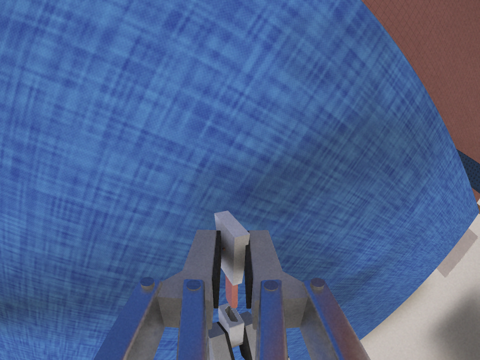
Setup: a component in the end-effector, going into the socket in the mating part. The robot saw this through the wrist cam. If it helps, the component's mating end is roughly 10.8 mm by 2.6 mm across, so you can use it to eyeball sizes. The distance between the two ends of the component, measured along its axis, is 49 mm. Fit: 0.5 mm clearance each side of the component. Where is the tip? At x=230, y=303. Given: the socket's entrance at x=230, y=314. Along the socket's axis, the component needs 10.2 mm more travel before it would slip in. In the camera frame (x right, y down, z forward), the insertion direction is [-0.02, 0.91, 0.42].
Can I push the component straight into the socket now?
Not yet. Tilt the component's rear end 5.1° to the near side, pivoting on its tip. Then push it straight in.
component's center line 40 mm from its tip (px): x=230, y=240
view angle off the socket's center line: 35.2°
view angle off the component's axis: 42.6°
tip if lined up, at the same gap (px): x=230, y=303
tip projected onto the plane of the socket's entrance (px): x=230, y=314
